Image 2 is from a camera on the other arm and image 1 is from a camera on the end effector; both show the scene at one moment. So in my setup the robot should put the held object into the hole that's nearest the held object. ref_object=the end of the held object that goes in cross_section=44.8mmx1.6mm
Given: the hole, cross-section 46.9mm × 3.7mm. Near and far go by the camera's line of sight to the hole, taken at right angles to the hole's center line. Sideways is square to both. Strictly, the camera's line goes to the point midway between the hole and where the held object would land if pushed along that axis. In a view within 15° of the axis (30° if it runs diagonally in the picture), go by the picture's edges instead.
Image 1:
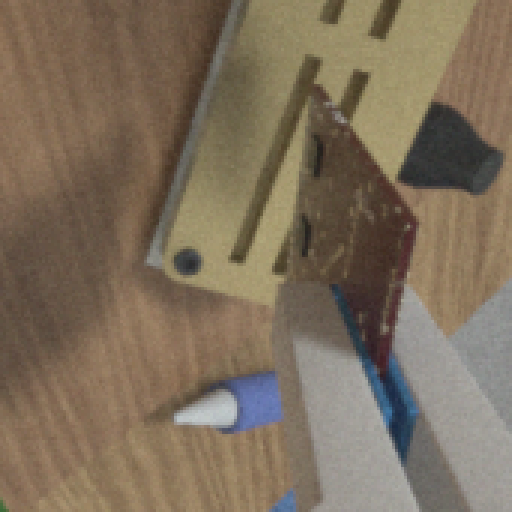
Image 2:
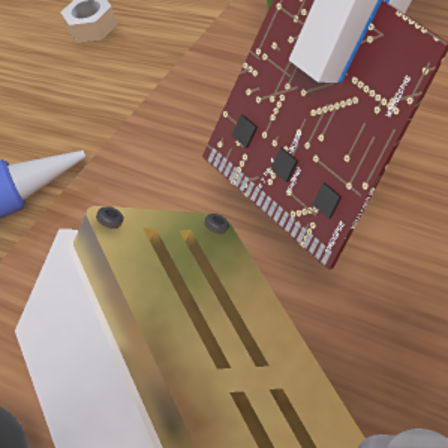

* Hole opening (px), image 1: [272, 166]
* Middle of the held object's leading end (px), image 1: [299, 207]
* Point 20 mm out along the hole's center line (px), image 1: [291, 197]
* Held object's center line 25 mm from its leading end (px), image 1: [325, 272]
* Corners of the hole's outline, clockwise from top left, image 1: [306, 53], [323, 58], [243, 265], [227, 261]
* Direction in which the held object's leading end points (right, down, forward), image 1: [0.03, -0.48, 0.87]
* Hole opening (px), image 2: [221, 293]
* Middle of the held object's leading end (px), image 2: [263, 210]
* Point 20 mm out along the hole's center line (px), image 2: [255, 228]
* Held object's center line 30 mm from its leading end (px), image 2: [318, 98]
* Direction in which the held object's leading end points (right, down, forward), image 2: [-0.42, 0.85, 0.31]
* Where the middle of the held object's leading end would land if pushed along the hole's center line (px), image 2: [219, 293]
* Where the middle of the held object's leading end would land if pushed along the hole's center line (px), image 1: [274, 166]
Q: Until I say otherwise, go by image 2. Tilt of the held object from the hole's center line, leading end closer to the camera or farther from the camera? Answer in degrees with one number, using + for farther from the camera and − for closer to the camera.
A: -4
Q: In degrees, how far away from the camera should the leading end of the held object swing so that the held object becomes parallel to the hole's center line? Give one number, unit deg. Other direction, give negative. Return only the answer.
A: 4
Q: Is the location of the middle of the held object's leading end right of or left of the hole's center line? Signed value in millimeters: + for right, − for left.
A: -0.3
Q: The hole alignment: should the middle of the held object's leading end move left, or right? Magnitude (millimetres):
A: Right, 0.3 mm
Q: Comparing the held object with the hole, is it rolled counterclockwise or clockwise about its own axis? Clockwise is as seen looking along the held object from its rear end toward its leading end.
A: Counterclockwise
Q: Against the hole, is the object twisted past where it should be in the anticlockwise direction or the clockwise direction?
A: anticlockwise
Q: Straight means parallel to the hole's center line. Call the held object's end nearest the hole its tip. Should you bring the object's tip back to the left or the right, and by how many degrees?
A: The left, 2°
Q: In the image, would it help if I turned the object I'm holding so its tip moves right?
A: No
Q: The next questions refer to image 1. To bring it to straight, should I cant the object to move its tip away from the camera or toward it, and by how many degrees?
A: Tip away from the camera, 2°
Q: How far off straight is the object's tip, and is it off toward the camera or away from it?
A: 2°, toward the camera
